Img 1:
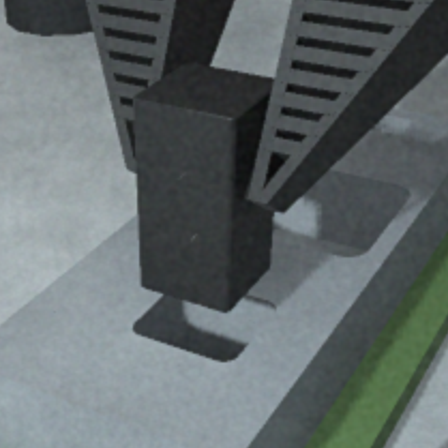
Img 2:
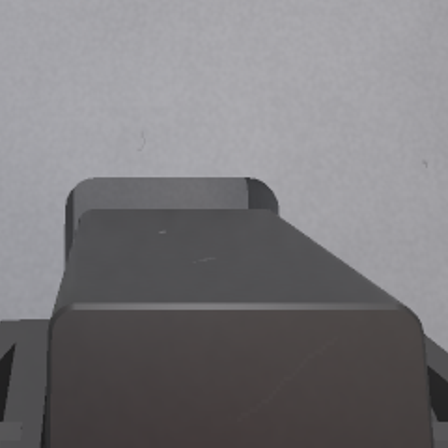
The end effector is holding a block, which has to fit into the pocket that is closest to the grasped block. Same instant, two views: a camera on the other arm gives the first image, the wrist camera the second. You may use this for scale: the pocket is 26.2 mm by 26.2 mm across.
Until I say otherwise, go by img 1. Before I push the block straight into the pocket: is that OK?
Yes. It's lined up and straight, so push it straight in.
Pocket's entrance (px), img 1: [205, 317]
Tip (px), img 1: [206, 276]
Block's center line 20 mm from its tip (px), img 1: [207, 194]
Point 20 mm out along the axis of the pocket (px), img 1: [206, 241]
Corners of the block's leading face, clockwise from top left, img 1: [137, 287], [187, 242], [272, 266], [228, 315]
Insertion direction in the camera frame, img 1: [0.02, 0.78, 0.62]
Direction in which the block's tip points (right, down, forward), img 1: [0.02, 0.78, 0.62]
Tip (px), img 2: [180, 319]
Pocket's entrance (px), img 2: [173, 293]
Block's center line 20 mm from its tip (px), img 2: [200, 384]
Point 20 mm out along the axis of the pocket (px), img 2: [189, 343]
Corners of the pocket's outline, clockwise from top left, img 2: [65, 177], [277, 177], [289, 418], [62, 418]
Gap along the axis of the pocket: 11 mm
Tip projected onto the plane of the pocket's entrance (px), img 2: [173, 294]
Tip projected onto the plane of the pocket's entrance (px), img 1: [205, 317]
